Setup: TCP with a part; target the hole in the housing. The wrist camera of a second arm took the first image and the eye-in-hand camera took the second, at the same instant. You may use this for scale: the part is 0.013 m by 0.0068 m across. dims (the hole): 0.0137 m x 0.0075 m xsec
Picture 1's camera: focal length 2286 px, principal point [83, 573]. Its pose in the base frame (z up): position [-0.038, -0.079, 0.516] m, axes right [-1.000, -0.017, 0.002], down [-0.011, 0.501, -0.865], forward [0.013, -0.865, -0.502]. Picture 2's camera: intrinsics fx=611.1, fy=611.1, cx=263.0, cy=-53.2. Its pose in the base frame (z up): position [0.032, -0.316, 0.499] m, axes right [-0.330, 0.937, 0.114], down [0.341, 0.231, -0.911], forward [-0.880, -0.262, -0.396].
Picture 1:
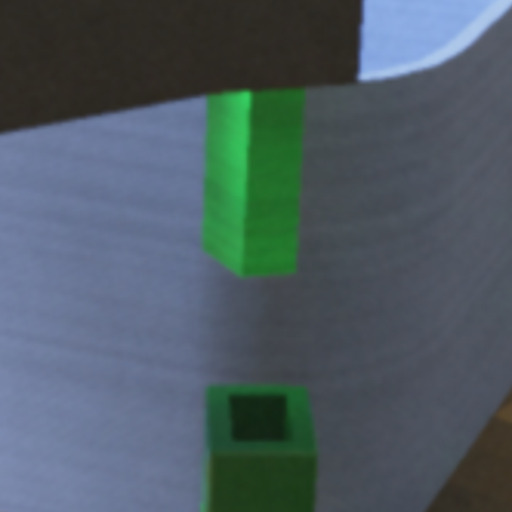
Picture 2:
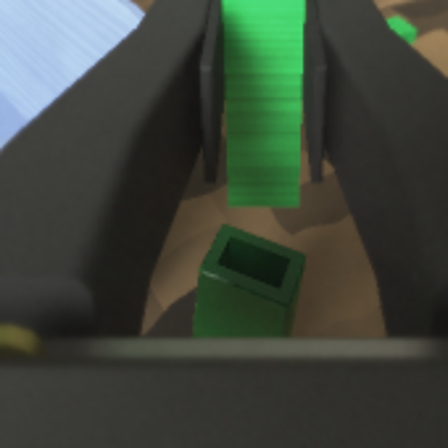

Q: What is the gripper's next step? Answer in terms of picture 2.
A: Swing the part's top 7° right and 2° closer to the camera, pivoting on its lower end. Roll it 19° clockwise, as seen from its top. Move the part 2.4 mm farther from the camera. Then push it straight in.
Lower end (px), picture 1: [247, 261]
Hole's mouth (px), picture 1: [260, 417]
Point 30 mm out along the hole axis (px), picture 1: [270, 189]
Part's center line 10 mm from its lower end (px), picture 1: [251, 179]
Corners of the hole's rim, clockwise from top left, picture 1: [228, 393], [287, 393], [294, 442], [232, 441]
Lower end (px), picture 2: [263, 193]
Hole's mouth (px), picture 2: [254, 261]
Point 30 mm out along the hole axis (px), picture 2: [271, 147]
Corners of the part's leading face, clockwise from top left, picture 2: [230, 180], [297, 180], [298, 206], [228, 206]
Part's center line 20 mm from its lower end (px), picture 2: [263, 103]
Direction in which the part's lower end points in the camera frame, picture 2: [0.00, 0.94, 0.35]
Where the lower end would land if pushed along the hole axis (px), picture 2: [251, 271]
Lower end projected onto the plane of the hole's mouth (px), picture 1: [241, 418]
